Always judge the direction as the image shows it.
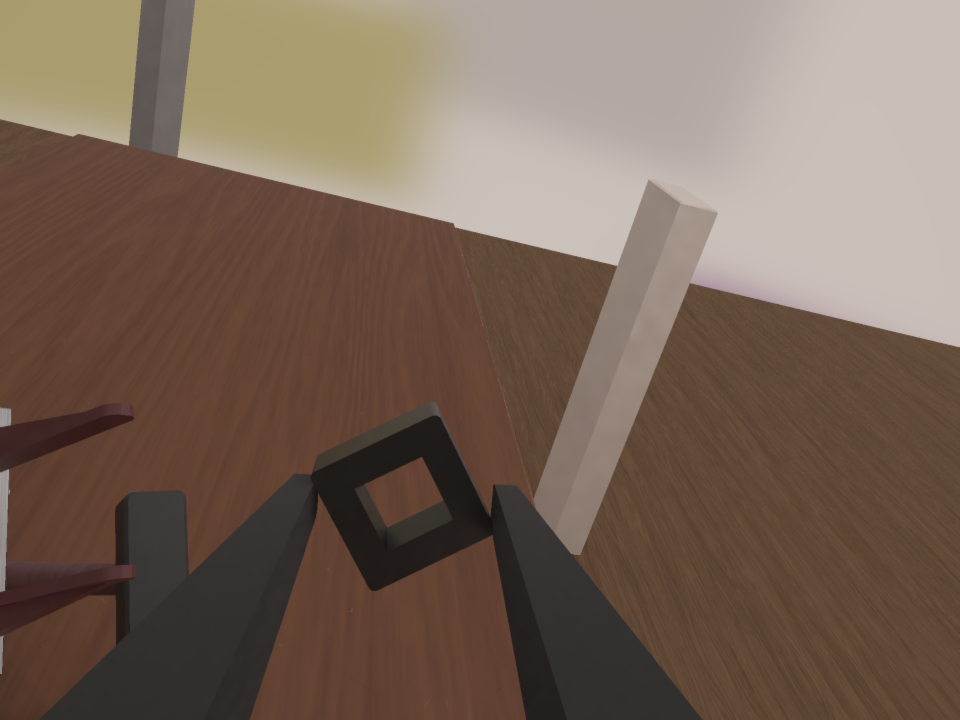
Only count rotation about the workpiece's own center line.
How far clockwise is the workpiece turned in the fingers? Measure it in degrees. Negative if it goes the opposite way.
-29
